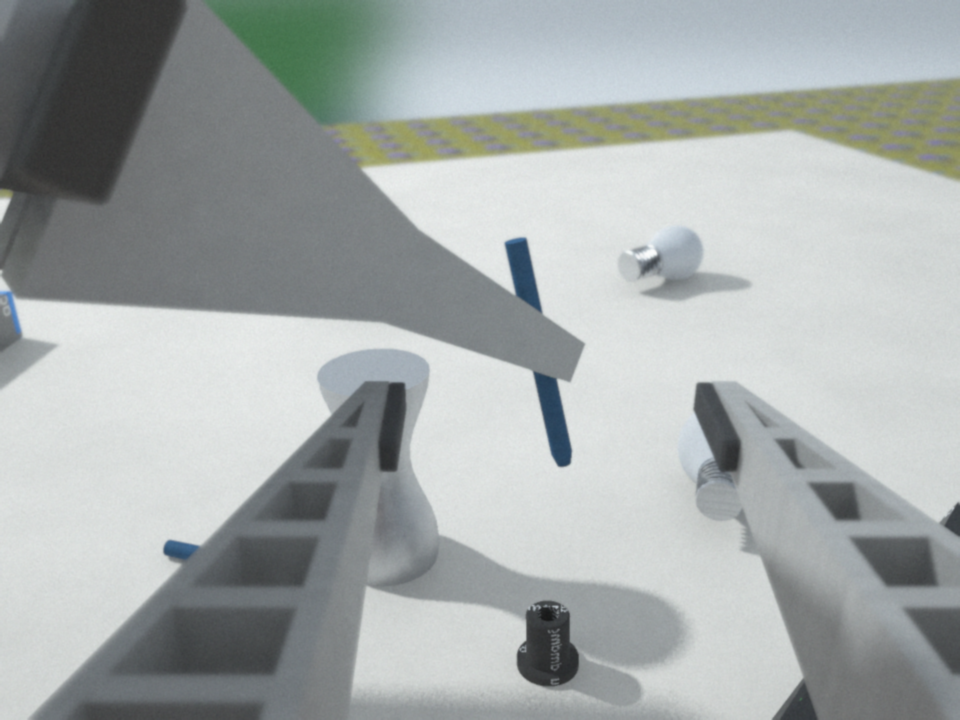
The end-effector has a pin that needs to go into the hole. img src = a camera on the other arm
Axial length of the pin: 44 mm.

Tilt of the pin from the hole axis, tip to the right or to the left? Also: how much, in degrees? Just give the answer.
Right, 12 degrees
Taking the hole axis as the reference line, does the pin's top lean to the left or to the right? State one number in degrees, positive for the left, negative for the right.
12
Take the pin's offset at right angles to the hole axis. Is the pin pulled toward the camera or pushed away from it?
pushed
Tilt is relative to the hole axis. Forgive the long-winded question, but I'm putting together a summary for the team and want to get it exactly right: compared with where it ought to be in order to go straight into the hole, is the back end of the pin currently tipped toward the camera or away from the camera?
Away
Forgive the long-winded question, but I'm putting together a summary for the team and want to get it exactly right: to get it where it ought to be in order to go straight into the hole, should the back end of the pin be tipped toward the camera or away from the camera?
Toward
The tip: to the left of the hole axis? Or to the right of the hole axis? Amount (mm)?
Right, 2.9 mm
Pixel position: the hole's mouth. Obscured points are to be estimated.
[547, 613]
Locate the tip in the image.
[564, 463]
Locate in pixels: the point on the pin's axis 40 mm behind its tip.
[520, 262]
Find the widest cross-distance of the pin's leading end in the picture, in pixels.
14 px
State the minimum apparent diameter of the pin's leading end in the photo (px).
6 px
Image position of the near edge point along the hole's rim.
[547, 621]
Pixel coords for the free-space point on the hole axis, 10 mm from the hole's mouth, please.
[548, 574]
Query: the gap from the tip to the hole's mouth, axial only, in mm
34.6 mm
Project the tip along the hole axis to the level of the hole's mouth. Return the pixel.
[562, 608]
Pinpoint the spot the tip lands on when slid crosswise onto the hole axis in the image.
[548, 468]
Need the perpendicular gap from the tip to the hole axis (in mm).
3.5 mm
